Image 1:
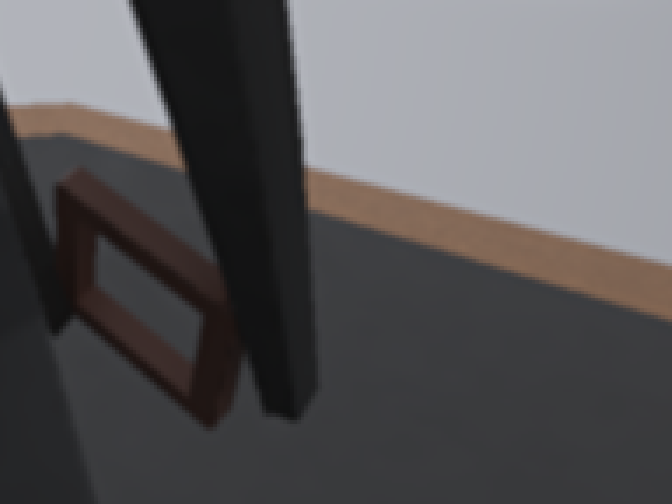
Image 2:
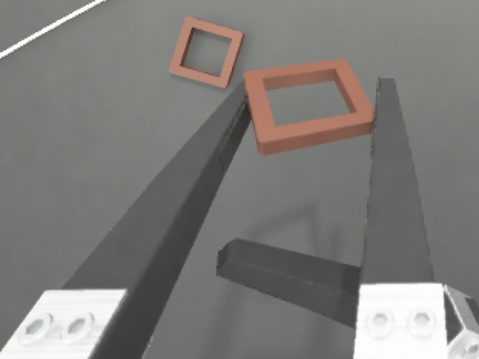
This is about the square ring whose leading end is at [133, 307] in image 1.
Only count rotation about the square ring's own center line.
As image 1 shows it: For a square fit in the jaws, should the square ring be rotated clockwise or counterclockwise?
counterclockwise

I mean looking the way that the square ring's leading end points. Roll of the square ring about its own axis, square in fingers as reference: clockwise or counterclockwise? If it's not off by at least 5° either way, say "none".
counterclockwise
